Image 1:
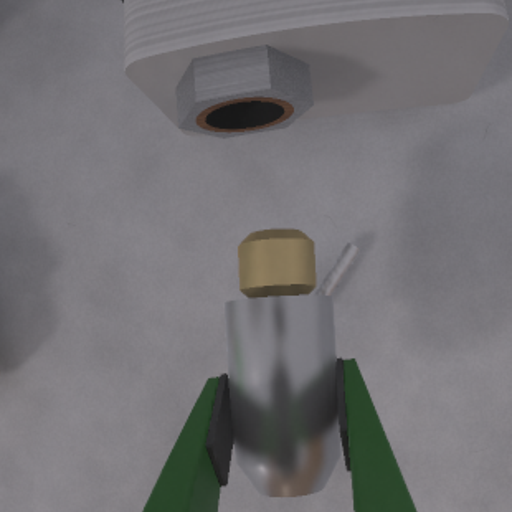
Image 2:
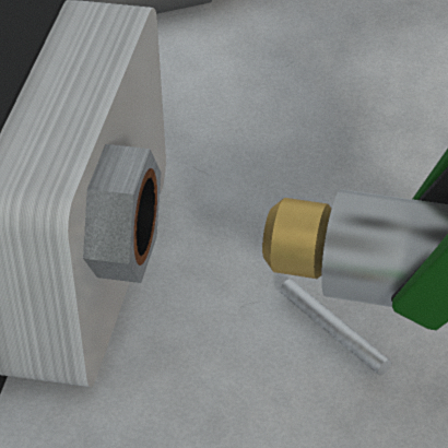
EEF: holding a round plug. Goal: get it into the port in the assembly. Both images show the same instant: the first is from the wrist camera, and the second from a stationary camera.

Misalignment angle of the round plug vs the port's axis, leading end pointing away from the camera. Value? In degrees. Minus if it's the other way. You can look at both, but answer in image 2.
4.2
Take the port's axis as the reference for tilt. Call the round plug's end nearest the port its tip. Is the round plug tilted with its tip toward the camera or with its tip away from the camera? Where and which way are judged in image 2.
It's tilted 4.2° with its tip away from the camera.
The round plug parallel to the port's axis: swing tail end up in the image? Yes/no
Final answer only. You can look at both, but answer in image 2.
yes
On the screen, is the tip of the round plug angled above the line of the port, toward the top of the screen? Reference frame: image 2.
Yes
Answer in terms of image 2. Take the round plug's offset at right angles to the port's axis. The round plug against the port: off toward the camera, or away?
away
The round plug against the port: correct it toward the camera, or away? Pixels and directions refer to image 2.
toward the camera
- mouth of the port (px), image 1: (244, 115)
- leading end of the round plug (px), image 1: (275, 233)
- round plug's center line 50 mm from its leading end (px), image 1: (289, 470)
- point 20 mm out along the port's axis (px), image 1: (254, 206)
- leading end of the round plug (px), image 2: (268, 233)
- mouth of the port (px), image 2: (145, 216)
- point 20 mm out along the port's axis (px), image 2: (238, 227)
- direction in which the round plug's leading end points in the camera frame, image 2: [-0.97, -0.15, 0.21]
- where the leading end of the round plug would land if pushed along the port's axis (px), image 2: (150, 219)
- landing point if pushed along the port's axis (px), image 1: (263, 118)
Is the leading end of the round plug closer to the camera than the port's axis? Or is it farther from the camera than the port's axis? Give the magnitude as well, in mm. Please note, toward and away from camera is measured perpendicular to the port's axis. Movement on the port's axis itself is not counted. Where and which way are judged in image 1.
farther, 3 mm
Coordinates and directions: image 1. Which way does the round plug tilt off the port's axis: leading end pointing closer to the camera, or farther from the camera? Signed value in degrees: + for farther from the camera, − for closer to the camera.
1.0
